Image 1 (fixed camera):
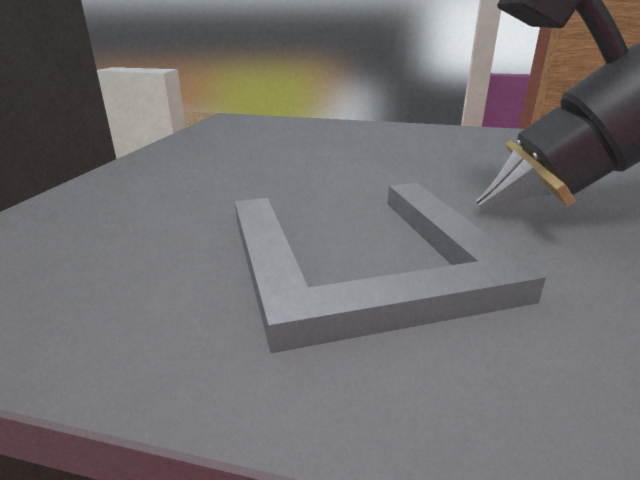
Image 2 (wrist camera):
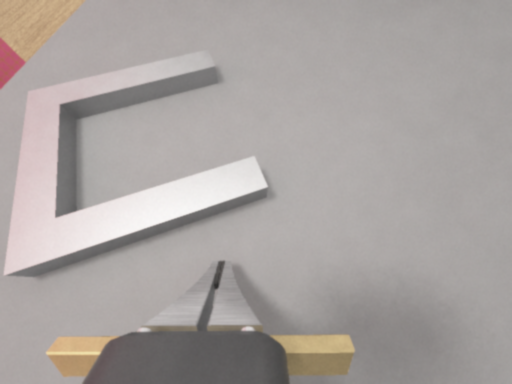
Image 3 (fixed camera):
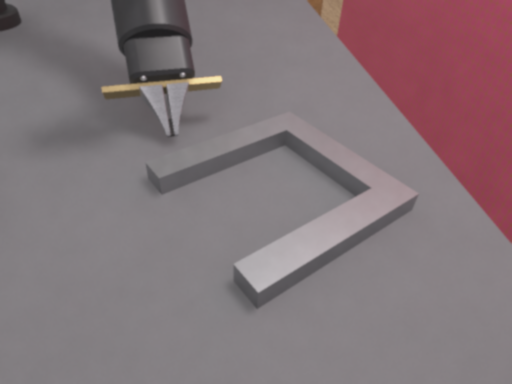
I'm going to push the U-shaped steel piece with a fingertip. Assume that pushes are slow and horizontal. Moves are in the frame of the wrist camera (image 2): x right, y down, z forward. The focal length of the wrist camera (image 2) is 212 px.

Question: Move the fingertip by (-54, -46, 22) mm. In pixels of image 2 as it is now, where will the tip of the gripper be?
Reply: (148, 184)

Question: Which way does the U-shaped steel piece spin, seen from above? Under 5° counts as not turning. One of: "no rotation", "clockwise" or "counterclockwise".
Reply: no rotation

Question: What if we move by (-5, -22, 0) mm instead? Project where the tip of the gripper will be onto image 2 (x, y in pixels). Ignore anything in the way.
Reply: (213, 225)
